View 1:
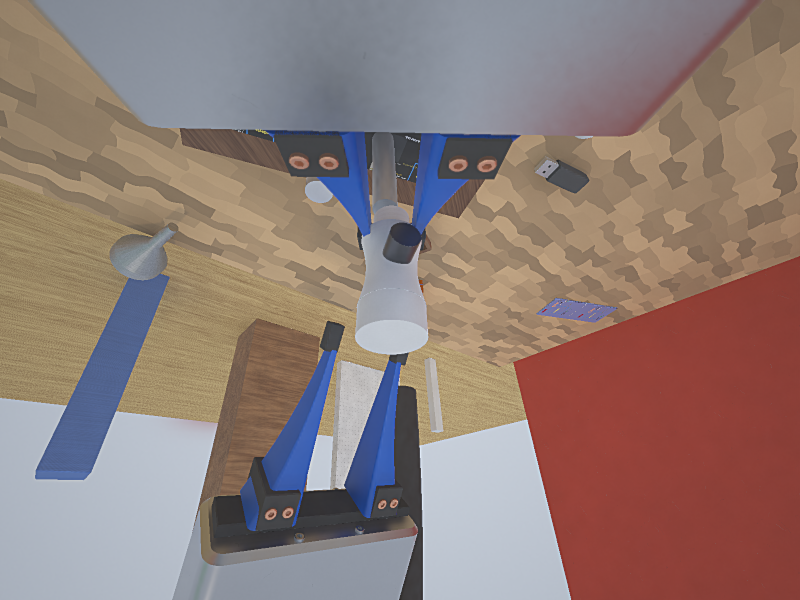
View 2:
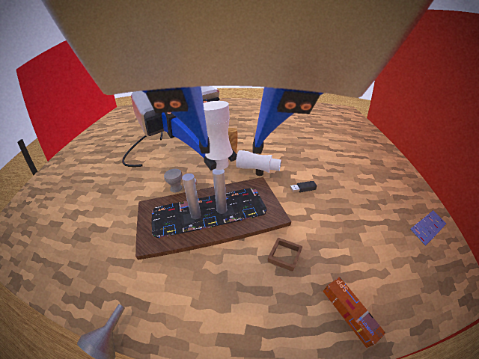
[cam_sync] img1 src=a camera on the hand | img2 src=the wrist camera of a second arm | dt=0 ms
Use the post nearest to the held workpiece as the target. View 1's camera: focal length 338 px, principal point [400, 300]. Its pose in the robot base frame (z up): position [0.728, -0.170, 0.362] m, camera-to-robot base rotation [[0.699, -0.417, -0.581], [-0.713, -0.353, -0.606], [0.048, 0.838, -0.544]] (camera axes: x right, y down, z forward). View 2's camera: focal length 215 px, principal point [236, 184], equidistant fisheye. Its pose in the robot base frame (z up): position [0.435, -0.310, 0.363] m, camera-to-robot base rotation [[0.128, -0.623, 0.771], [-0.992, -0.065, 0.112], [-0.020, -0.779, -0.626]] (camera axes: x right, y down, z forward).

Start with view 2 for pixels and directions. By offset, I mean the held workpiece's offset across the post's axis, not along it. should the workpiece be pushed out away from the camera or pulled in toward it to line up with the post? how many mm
pulled in toward the camera, 1.0 mm

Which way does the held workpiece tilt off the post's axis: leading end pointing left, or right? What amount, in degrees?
right, 2°

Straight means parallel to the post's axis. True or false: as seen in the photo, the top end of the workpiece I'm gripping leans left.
True

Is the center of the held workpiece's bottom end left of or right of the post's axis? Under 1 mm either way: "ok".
right

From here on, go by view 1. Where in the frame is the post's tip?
[385, 209]

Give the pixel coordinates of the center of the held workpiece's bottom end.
[391, 219]

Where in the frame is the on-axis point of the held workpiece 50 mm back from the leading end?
[391, 295]

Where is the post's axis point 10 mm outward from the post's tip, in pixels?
[385, 222]

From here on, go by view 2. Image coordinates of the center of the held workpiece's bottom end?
[220, 165]

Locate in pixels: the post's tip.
[218, 171]

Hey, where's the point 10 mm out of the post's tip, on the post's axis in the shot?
[217, 164]

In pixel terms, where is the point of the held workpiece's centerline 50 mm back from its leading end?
[215, 125]

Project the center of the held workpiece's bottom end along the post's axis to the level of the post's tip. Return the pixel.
[220, 170]

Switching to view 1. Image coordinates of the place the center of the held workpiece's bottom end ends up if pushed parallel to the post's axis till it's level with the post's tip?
[391, 209]

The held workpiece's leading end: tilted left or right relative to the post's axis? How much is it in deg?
right, 2°

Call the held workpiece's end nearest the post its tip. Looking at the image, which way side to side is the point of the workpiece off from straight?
Right
